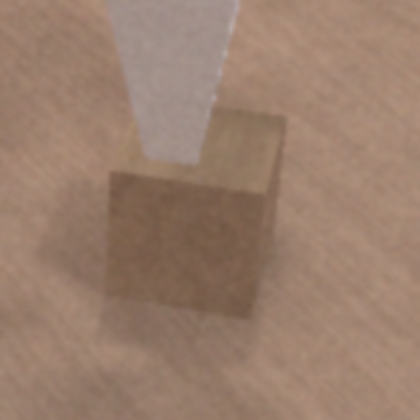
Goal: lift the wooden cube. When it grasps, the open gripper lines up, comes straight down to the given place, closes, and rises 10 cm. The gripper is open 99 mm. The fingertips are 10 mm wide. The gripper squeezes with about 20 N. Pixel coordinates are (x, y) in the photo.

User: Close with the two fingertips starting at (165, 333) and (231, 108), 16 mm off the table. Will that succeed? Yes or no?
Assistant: Yes
